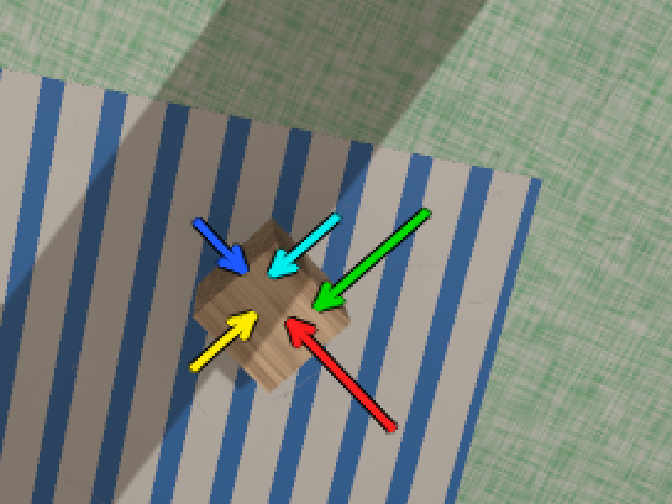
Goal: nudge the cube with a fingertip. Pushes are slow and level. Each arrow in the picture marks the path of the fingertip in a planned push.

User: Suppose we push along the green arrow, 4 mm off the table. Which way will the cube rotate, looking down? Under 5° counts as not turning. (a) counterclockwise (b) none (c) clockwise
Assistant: c
